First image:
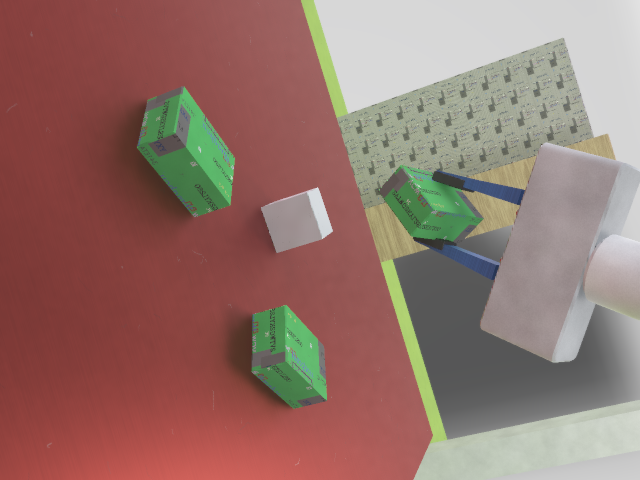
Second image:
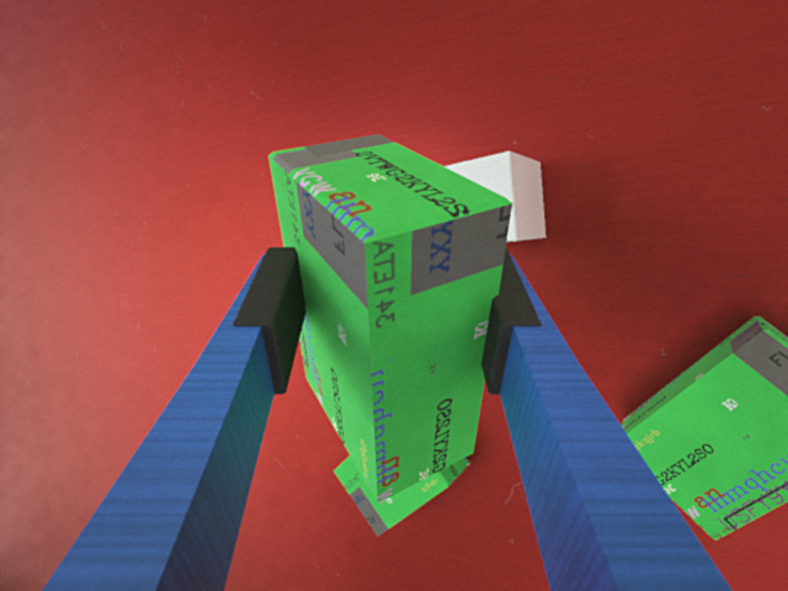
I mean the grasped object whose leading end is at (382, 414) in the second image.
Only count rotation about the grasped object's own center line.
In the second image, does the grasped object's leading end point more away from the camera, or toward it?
Away

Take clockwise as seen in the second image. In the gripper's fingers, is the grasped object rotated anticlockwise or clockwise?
Anticlockwise

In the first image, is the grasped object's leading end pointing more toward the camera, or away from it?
Toward
